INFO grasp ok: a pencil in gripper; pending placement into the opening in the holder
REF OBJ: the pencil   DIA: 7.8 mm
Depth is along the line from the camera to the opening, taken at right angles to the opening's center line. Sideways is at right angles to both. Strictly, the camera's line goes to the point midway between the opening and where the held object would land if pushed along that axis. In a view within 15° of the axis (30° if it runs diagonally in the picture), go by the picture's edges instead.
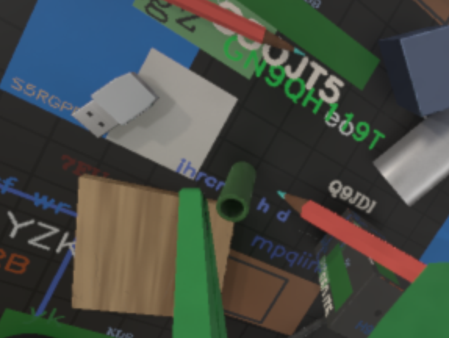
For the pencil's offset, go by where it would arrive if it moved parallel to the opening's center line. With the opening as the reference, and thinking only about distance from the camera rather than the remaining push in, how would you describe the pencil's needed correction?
Further from the camera
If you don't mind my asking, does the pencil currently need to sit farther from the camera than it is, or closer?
farther
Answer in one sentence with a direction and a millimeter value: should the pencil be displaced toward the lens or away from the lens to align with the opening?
It should be displaced 16 mm away from the lens.
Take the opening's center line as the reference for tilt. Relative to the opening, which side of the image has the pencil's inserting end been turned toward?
Left
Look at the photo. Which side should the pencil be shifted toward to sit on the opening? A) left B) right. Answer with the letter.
A
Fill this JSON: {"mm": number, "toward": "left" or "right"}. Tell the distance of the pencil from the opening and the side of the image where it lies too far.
{"mm": 15, "toward": "right"}
